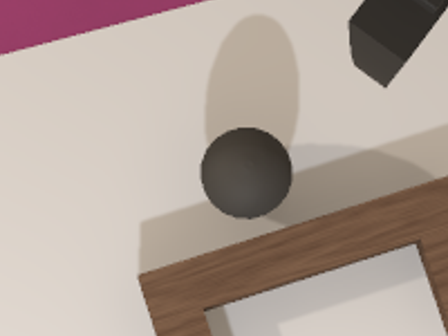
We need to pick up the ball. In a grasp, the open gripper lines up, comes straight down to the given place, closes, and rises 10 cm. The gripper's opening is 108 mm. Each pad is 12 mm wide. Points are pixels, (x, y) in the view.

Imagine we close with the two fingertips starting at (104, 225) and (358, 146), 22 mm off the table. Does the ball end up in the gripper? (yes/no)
yes
